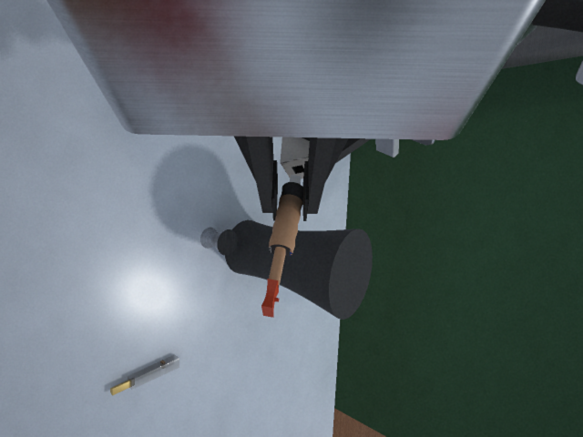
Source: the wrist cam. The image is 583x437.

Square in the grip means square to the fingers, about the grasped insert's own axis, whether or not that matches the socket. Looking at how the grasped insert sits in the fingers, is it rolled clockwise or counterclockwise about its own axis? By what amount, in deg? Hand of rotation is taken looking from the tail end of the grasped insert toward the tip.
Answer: Unclear from this view: somewhere between 19° clockwise and 17° counterclockwise. I'd look again from closer, or from another side.

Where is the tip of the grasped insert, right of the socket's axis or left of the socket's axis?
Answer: left

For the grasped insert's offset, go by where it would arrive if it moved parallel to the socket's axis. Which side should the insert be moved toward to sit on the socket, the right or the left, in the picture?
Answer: right

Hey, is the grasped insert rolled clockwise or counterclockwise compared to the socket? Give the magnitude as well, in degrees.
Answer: Hard to tell from this view: probably between 51° clockwise and 15° clockwise. A closer look or another angle would help.

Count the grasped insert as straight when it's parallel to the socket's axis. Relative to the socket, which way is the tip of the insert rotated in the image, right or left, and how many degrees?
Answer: Right, 7 degrees

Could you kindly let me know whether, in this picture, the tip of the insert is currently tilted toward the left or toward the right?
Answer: The tip is tilted toward the right.

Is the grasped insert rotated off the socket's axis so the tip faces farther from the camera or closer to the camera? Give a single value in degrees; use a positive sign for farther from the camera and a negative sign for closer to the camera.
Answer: 2

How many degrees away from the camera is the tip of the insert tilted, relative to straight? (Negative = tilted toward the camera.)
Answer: 2°

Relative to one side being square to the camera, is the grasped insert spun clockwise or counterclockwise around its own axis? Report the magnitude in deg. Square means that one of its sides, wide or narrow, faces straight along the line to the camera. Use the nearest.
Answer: Hard to tell from this view: probably between 22° clockwise and 14° counterclockwise. I'd look again from closer, or from another side.

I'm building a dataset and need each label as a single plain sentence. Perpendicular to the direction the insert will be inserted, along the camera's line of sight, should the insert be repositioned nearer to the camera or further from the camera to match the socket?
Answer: It should be repositioned nearer to the camera.

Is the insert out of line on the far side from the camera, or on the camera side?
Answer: On the far side from the camera, 3 mm.

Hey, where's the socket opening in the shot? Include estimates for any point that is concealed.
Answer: [298, 169]

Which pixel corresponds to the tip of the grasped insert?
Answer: [295, 178]

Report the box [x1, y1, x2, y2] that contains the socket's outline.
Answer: [291, 165, 305, 173]

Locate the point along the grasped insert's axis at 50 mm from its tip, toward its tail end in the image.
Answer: [274, 278]

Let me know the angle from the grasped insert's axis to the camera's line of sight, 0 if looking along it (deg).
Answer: 51°

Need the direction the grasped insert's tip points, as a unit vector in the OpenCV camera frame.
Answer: [0.17, -0.83, 0.53]

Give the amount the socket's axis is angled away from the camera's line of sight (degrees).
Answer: 51°

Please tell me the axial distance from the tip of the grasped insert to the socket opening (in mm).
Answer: 3 mm

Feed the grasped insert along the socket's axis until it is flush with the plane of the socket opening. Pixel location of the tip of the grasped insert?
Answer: [296, 173]

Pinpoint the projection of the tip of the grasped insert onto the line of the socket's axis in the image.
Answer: [298, 174]

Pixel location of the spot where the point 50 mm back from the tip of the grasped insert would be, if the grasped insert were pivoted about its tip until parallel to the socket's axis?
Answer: [290, 282]
